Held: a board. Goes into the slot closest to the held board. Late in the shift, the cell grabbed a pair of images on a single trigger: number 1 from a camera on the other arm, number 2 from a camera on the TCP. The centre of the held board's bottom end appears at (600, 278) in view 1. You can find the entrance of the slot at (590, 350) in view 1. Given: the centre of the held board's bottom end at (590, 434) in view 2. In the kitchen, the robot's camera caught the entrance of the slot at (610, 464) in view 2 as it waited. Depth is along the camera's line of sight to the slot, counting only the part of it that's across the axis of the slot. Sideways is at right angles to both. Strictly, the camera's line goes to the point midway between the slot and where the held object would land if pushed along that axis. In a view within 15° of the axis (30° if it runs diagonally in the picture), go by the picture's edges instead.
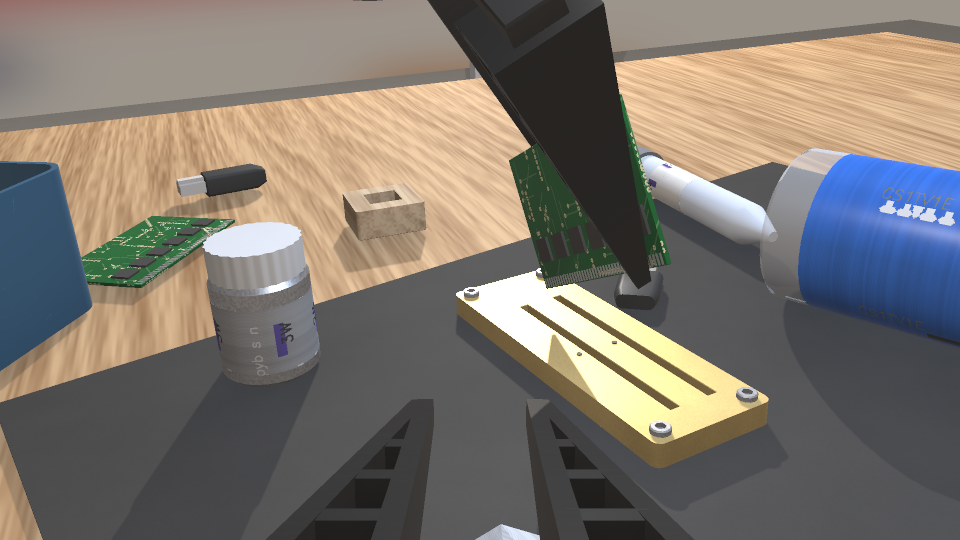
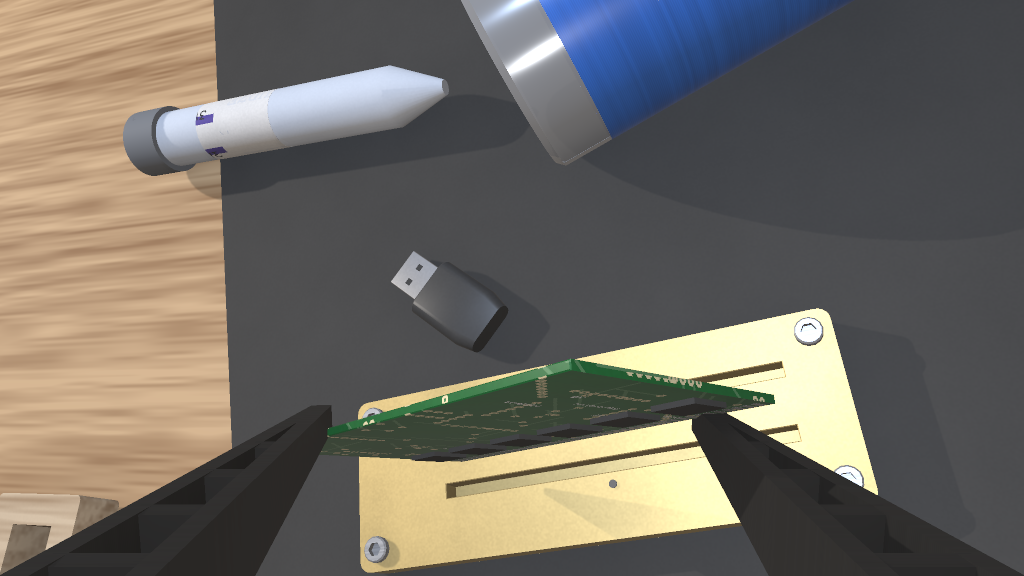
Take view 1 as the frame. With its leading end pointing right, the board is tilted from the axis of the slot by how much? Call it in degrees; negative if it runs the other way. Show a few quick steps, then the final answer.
Leading end at (600, 278)
20 mm back along its center line: (583, 221)
If it were straight, that would be at (600, 222)
The difference has a component of 17.3 px left
At about 3.03 px/mm, that's 17.3 / 3.03 = 5.7 mm
Its tail end leans asin(5.7 / 20) = 17° that way, so its leading end points right
=> 17

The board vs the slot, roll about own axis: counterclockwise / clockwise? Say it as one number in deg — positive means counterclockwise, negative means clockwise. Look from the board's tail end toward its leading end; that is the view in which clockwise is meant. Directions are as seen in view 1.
-5

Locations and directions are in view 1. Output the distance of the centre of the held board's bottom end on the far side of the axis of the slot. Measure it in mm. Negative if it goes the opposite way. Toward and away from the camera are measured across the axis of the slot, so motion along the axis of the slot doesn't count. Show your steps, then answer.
View 1: leading end at (600, 278), slot at (590, 350)
View 2: leading end at (590, 434), slot at (610, 464)
Let g be the gap along the axis, d the offset away from view 1's camera, and s the offset to the right in view 1
s ≈ 3.3 mm
In view 1 it looks 24.4 mm out along the axis: 0.88 g + 0.48 d = 24.4
In view 2 it looks 6.5 mm out along the axis: 0.29 g + 0.96 d + 0.03 s = 6.5
Solving: g = 28.8 mm, d = -2.0 mm
=> -2.0

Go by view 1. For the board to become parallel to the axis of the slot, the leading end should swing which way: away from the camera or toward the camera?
away
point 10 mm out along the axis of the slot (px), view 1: (590, 325)
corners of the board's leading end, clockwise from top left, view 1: (548, 288), (552, 287), (667, 264), (663, 265)
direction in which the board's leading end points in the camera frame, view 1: [0.28, 0.96, 0.00]
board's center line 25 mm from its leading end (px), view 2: (502, 426)
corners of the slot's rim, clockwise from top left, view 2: (446, 484), (795, 425), (799, 440), (447, 498)
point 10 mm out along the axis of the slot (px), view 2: (599, 457)
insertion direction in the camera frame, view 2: [0.37, 0.34, 0.87]
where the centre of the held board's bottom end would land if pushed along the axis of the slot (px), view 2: (623, 455)
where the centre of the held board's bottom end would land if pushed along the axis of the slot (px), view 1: (599, 353)
